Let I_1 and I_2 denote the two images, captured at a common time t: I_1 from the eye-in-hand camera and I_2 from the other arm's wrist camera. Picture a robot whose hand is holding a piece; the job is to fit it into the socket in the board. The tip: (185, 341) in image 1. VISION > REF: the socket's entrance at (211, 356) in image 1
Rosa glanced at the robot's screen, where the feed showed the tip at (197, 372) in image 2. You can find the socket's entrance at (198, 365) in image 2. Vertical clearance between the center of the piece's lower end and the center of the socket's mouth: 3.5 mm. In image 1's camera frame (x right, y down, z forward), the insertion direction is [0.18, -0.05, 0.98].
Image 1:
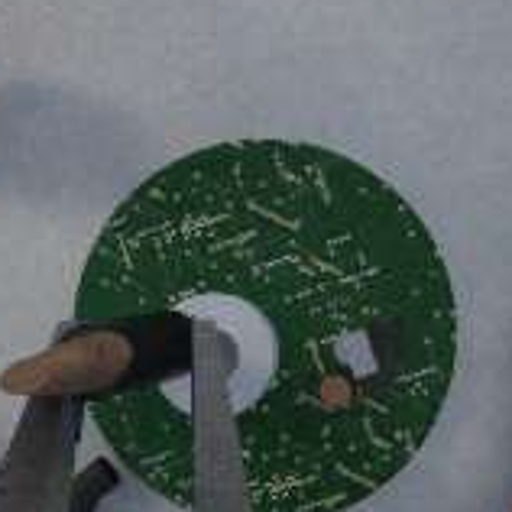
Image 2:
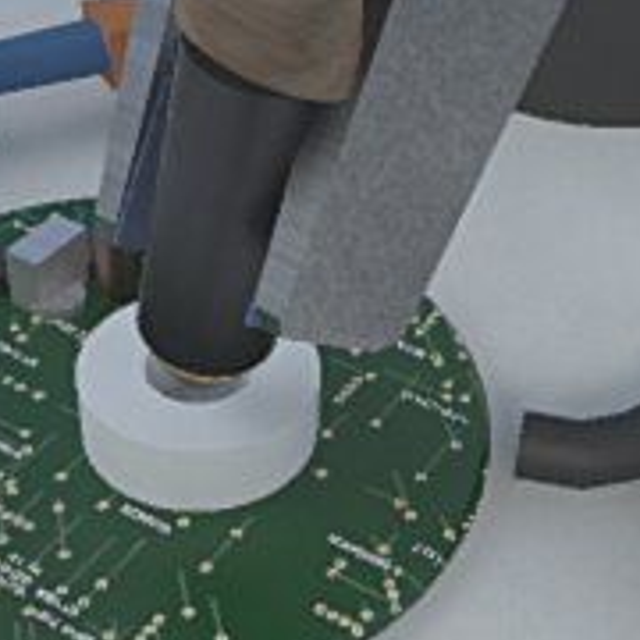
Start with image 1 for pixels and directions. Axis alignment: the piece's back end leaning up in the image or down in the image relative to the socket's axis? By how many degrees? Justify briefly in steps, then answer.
Tip at (185, 341)
50 mm back along its center line: (36, 374)
If it were straight, that would be at (105, 357)
The difference has a component of 18.8 px down in the image
At about 7.51 px/mm, that's 18.8 / 7.51 = 2.5 mm
Its back end leans asin(2.5 / 50) = 3° that way, so its tip points up in the image
So: Down, 3 degrees
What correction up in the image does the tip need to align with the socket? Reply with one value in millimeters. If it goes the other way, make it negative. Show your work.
Tip at (185, 341), socket at (211, 356)
Gap along the axis ≈ 3.5 mm
Pushed straight in, it lands at (189, 340)
Its miss has a component of 15.7 px up in the image
Scale that way ≈ 5.6 px/mm
Offset = 15.7 / 5.6 = 2.8 mm
So: -2.8
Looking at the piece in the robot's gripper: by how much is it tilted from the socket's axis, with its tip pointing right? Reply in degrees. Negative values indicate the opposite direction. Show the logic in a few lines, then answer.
Tip at (185, 341)
50 mm back along its center line: (36, 374)
If it were straight, that would be at (105, 357)
The difference has a component of 72.1 px left
At about 7.22 px/mm, that's 72.1 / 7.22 = 10.0 mm
Its back end leans asin(10.0 / 50) = 12° that way, so its tip points right
So: 12
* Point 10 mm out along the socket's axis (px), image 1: (200, 359)
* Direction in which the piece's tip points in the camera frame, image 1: [0.37, -0.10, 0.92]
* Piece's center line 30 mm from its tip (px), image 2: (251, 106)
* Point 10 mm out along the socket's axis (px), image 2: (195, 280)
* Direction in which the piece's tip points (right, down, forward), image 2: [-0.21, 0.65, 0.73]
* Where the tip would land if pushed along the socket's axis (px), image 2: (198, 401)
